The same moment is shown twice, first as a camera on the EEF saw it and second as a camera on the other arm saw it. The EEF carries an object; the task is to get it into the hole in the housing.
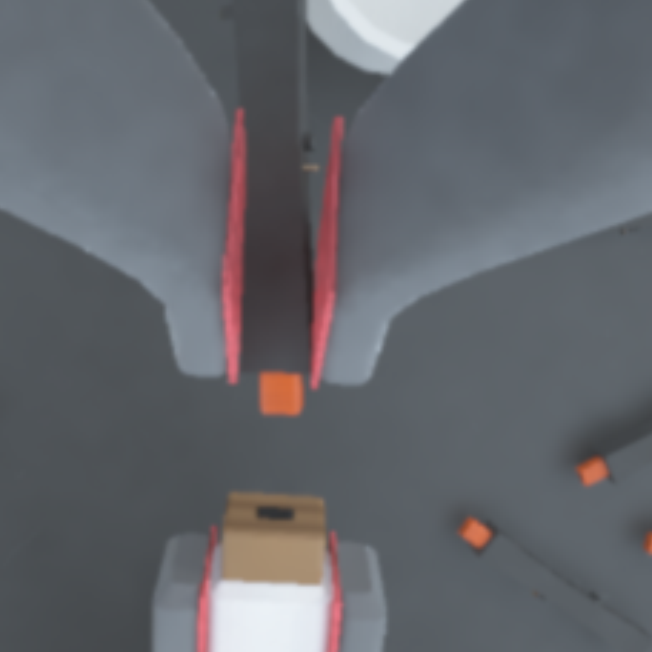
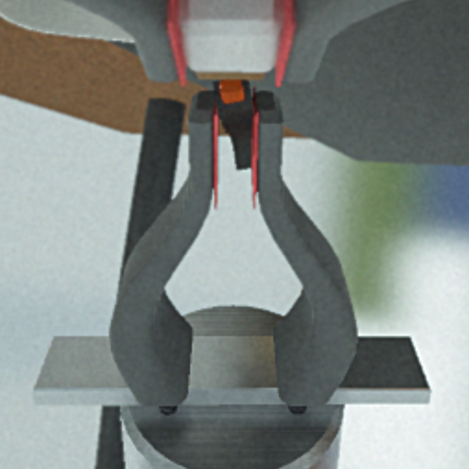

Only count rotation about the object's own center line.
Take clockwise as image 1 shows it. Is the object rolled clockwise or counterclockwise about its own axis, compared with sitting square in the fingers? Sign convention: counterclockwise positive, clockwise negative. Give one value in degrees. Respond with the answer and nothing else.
-8
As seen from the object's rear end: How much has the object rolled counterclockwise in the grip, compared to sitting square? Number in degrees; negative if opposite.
-8
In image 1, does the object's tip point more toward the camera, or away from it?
away
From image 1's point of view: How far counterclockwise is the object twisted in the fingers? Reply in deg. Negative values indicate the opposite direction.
-8
